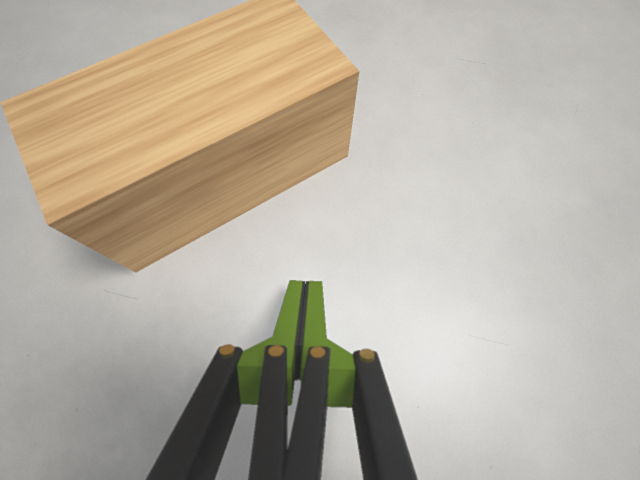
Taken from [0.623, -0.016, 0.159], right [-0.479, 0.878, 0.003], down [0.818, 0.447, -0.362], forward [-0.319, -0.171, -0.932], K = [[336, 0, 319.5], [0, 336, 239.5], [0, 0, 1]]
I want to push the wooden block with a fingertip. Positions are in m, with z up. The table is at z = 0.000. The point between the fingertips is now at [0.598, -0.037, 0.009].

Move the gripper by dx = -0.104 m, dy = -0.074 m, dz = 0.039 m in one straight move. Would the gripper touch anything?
Yes.
